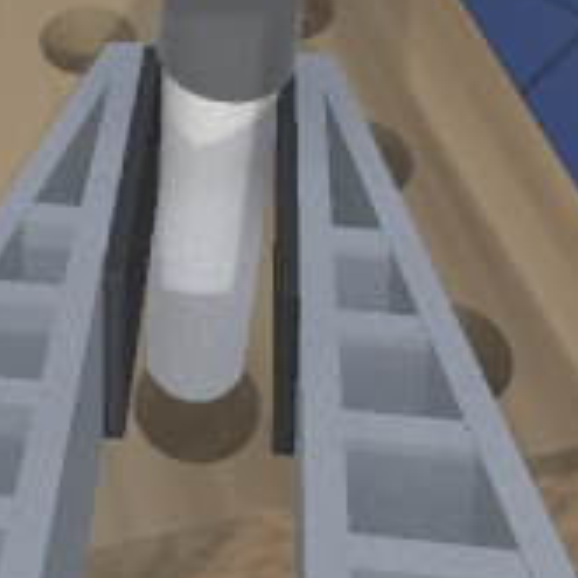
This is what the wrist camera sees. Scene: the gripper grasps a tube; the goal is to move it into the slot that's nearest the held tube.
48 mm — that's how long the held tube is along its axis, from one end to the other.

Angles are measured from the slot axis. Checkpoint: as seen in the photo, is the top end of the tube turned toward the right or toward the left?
right
